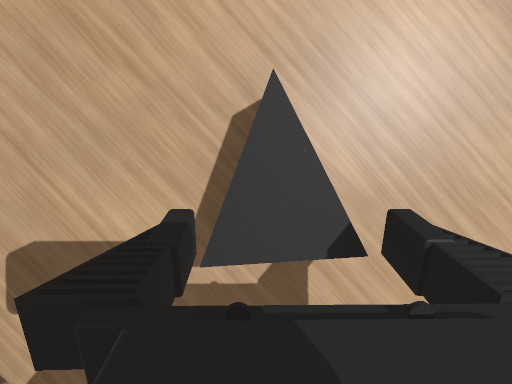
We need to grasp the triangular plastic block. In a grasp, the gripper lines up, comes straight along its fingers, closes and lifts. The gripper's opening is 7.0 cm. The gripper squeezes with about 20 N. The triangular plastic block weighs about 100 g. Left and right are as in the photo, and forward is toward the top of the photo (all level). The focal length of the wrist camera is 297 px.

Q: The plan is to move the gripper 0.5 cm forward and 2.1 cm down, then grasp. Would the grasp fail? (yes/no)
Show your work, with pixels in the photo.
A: Open fingertips: [204, 212] and [362, 212]
Their height above the table: 3.2 cm
Way in: clear.
The fingers overlap it by 1.1 cm from their tips.
Width at the pads: 6.2 cm
Once gripped, the pads press on it about 25° from head-on.
Weight: about 100 g
Center of mass: [276, 195]
The pads can hold that.
Answer: no

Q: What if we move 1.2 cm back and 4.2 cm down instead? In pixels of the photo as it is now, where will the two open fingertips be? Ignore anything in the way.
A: [211, 240] and [346, 240]

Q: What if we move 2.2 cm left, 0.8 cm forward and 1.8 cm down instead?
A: [150, 205] and [314, 205]

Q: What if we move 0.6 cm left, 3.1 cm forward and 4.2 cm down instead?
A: [199, 155] and [337, 156]

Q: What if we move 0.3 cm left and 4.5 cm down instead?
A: [206, 215] and [340, 215]

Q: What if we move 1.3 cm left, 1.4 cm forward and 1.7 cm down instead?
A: [171, 193] and [335, 193]

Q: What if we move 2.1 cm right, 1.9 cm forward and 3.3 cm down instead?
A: [251, 180] and [396, 181]

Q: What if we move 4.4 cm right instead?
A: [315, 232] and [500, 231]
